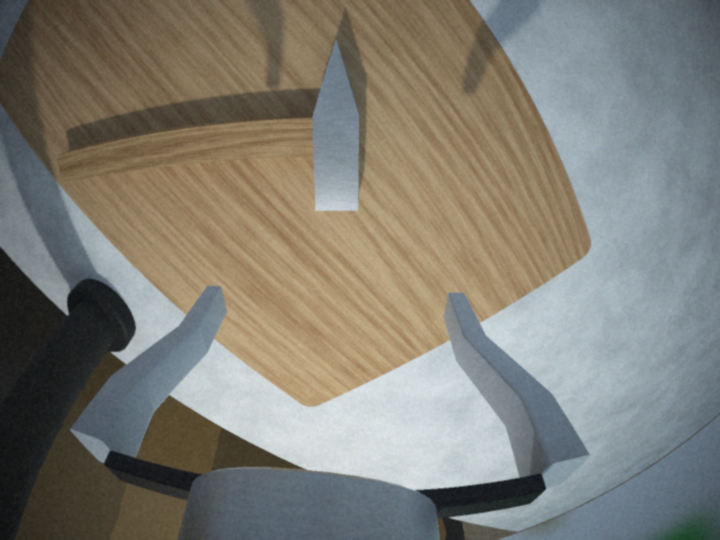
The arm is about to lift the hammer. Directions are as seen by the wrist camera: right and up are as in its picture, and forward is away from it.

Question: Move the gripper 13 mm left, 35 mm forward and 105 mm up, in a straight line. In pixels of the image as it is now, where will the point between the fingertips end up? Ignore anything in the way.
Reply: (318, 119)

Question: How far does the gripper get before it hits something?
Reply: All the way

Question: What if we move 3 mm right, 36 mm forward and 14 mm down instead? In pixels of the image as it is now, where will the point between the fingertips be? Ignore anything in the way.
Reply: (343, 321)

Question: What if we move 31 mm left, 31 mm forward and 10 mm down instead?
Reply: (281, 315)
